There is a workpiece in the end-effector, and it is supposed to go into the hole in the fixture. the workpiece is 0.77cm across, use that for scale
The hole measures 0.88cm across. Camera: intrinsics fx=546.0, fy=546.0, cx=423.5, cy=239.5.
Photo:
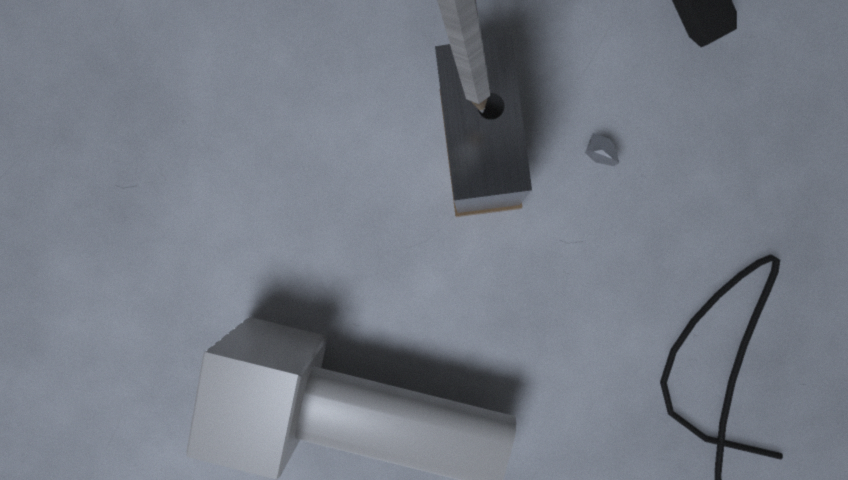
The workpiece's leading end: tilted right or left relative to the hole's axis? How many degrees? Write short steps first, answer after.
Leading end at (482, 111)
50 mm back along its center line: (465, 38)
If it were straight, that would be at (486, 48)
The difference has a component of 21.7 px left
At about 4.62 px/mm, that's 21.7 / 4.62 = 4.7 mm
Its back end leans asin(4.7 / 50) = 5° that way, so its leading end points right
So: right, 5°
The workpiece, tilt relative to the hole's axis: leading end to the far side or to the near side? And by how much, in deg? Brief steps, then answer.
Leading end at (482, 111)
50 mm back along its center line: (465, 38)
If it were straight, that would be at (486, 48)
The difference has a component of 9.3 px to the far side
At about 4.56 px/mm, that's 9.3 / 4.56 = 2.0 mm
Its back end leans asin(2.0 / 50) = 2° that way, so its leading end points to the near side
So: near side, 2°
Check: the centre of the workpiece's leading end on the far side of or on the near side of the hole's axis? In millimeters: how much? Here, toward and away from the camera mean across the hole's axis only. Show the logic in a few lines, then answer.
Leading end at (482, 111), hole at (491, 106)
Gap along the axis ≈ 10.5 mm
Pushed straight in, it lands at (481, 120)
Its miss has a component of 14.4 px to the near side
Scale that way ≈ 3.04 px/mm
Offset = 14.4 / 3.04 = 4.7 mm
So: near side, 4.7 mm
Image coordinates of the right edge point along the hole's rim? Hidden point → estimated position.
(504, 107)
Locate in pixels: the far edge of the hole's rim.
(492, 93)
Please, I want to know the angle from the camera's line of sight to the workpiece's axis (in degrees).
19°
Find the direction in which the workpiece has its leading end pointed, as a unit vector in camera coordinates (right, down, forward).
[0.18, 0.09, 0.98]
